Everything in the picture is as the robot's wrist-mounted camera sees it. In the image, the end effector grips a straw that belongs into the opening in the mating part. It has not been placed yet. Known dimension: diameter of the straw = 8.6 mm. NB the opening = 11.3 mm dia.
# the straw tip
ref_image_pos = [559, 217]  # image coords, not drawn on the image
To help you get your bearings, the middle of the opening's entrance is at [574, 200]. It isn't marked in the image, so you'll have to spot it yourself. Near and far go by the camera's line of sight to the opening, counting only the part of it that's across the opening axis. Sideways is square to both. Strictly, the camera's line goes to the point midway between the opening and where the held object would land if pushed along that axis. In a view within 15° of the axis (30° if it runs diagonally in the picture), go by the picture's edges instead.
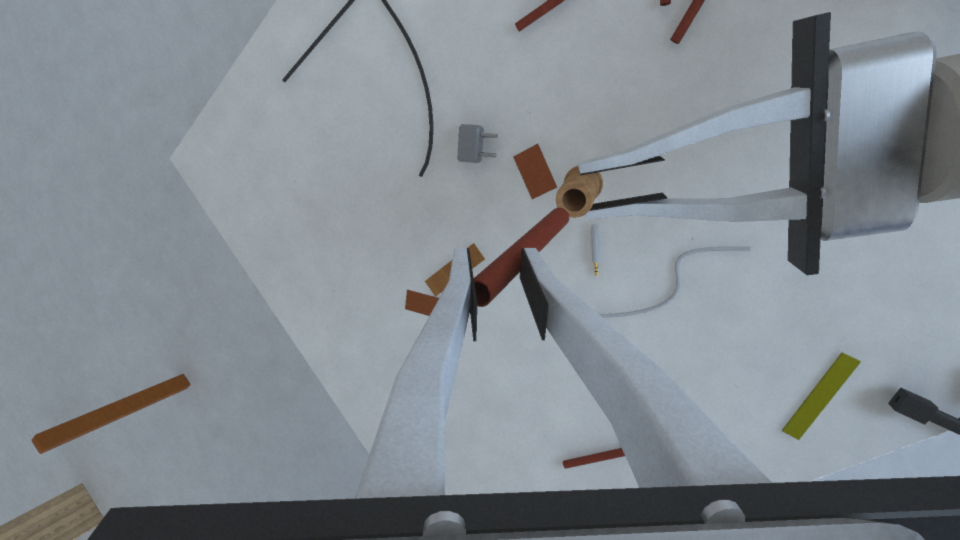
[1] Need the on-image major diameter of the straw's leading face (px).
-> 20 px
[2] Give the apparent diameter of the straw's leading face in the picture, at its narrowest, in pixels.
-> 19 px
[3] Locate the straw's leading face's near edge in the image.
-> [564, 208]
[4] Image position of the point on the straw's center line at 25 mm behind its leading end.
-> [540, 235]
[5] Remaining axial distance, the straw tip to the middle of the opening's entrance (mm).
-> 26.8 mm
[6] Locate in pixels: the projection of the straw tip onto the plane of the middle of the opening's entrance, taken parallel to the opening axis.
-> [569, 200]
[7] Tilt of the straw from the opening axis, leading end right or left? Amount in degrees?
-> Right, 6.6°
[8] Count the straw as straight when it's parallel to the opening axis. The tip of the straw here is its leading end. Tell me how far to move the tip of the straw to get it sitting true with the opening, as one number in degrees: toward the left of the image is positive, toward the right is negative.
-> 6.6°
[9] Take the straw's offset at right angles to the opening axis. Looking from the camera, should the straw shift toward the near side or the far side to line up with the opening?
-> Near side
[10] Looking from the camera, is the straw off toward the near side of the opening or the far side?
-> Far side
